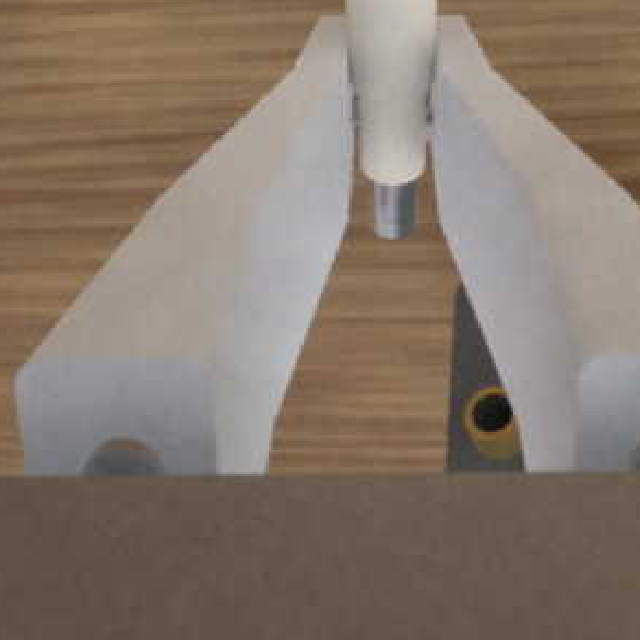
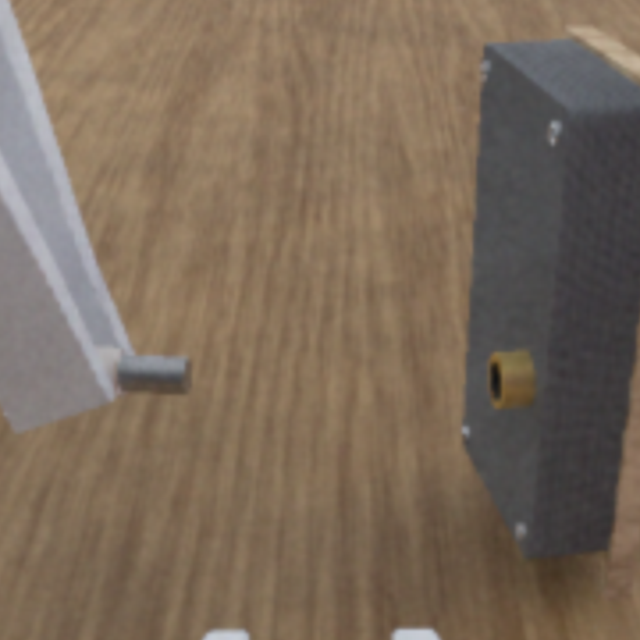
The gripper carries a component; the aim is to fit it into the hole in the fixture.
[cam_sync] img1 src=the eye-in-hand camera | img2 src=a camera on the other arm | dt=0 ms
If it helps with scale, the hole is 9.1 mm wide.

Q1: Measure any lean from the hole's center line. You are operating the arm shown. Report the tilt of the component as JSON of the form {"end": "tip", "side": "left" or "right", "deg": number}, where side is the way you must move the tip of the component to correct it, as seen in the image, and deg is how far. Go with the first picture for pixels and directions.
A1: {"end": "tip", "side": "right", "deg": 17}
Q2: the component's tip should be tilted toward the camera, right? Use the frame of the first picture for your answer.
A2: yes
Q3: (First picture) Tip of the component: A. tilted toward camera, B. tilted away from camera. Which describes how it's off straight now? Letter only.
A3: B
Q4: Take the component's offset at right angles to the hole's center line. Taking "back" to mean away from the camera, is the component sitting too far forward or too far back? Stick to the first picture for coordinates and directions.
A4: too far forward
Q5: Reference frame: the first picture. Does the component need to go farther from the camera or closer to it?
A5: Farther from the camera, by 7 mm.
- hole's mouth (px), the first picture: (492, 412)
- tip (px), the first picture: (393, 221)
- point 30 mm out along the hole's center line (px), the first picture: (450, 325)
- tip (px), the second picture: (187, 376)
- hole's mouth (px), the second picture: (495, 381)
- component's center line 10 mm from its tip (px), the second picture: (142, 374)
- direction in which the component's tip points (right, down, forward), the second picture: [0.99, 0.08, -0.14]
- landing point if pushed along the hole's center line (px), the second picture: (495, 350)
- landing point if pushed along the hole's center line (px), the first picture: (500, 441)
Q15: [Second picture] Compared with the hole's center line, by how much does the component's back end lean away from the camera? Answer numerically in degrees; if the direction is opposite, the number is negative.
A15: 17
